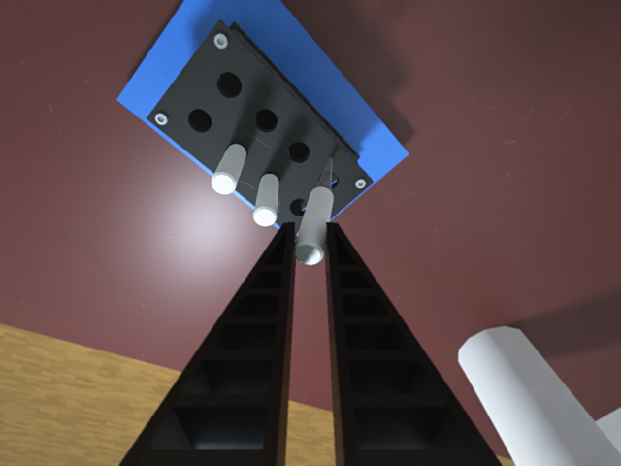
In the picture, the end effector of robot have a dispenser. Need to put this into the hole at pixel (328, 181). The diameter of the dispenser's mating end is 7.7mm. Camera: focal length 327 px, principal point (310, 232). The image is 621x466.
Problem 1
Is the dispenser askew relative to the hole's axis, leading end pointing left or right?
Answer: right
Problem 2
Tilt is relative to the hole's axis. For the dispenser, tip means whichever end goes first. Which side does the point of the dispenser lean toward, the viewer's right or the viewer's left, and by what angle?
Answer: The viewer's right, 12°
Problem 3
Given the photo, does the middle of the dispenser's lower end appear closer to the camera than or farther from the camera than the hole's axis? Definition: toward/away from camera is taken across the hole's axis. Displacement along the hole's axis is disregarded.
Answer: closer
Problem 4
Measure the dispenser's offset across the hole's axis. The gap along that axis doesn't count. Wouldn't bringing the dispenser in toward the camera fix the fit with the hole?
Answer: No
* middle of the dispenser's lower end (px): (331, 158)
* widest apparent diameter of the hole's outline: 20 px
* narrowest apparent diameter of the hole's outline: 19 px
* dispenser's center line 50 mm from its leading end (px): (319, 206)
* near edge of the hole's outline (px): (325, 171)
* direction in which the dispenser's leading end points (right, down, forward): [0.14, -0.57, 0.81]
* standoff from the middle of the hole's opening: 0 mm
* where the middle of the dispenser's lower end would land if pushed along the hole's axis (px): (330, 158)
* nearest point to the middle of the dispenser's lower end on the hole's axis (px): (328, 181)
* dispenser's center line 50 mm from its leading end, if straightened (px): (343, 201)
